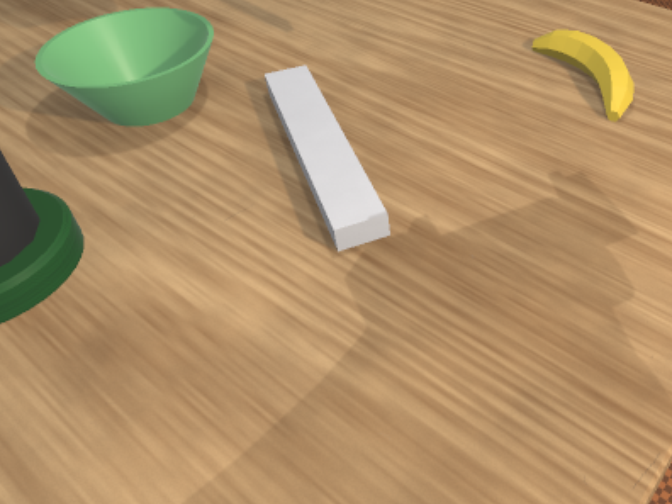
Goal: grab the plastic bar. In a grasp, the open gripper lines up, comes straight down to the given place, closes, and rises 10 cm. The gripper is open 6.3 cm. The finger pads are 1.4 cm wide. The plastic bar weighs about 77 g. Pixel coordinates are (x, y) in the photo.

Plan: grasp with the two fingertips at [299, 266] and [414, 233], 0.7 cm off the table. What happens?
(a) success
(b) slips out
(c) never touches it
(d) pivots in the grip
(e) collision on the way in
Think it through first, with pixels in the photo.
Way in: clear.
Between the pads: nothing. They close 0.3 cm to the side of it.
Answer: c
